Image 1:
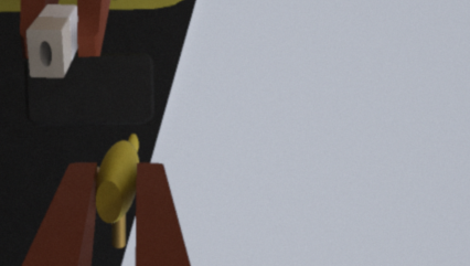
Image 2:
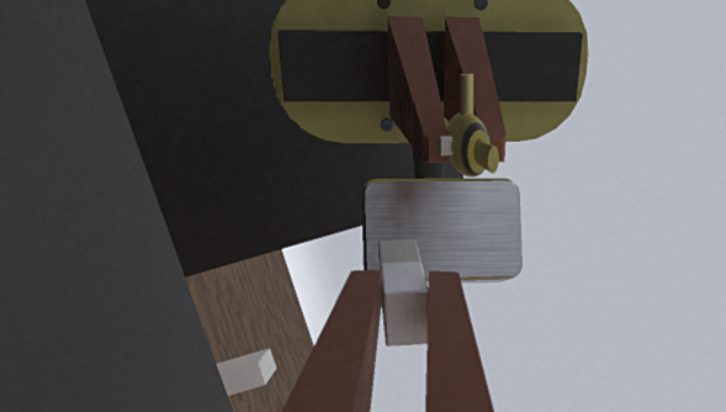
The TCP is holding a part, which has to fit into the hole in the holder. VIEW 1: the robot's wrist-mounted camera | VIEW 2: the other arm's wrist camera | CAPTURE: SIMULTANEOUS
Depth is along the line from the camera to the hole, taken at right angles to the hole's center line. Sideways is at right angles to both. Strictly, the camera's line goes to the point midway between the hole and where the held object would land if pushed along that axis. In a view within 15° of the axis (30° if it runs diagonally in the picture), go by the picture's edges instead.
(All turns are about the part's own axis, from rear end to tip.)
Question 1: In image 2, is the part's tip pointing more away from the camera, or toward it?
toward
